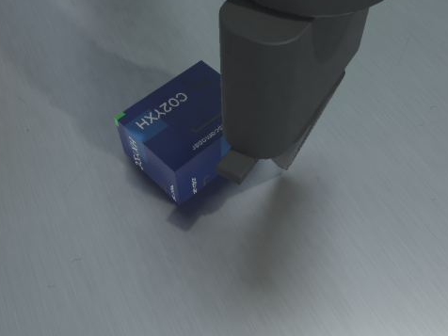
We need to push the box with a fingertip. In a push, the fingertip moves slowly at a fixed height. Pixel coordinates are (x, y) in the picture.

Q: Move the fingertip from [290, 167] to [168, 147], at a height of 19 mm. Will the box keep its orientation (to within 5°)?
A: No
